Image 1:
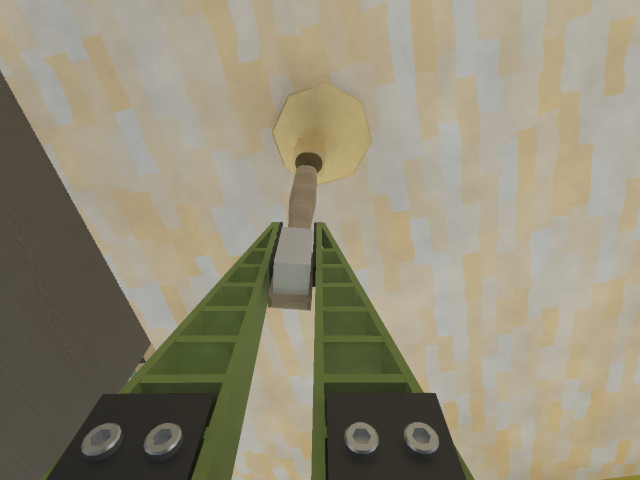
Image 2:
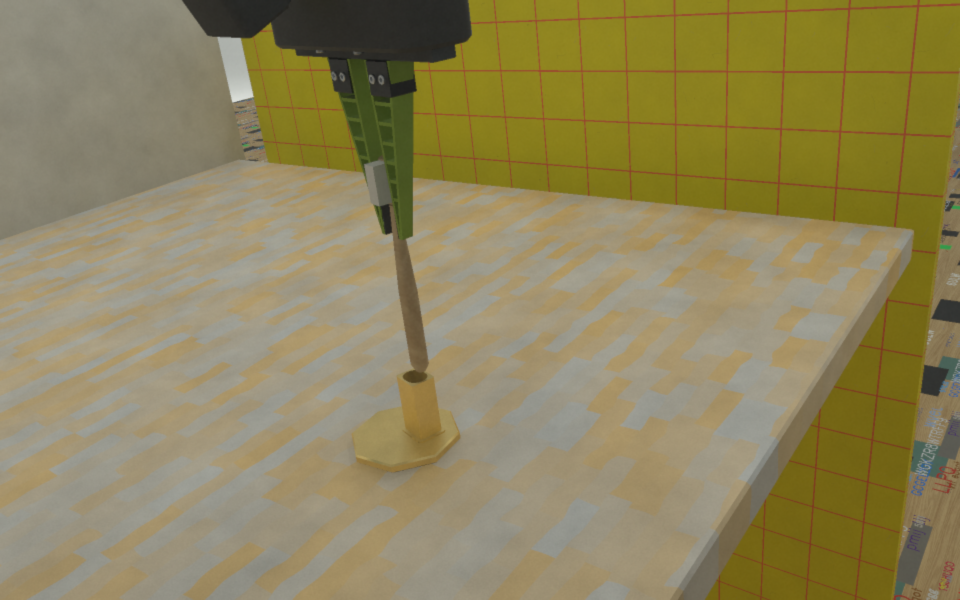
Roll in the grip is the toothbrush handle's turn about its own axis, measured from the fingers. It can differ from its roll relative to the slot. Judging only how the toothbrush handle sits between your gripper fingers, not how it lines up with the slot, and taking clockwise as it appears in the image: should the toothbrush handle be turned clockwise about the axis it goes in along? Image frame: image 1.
No
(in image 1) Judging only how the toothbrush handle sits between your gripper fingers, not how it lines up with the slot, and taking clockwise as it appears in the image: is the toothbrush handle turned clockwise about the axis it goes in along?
Yes
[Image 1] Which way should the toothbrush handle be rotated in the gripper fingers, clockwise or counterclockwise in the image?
Counterclockwise
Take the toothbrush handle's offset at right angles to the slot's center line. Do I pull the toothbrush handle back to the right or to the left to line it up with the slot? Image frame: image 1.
right
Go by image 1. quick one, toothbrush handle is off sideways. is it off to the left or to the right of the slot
to the left
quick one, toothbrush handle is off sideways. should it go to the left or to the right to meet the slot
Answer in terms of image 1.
to the right
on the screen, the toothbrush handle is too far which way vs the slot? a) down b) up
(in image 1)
a
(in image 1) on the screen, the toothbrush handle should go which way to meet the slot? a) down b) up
b
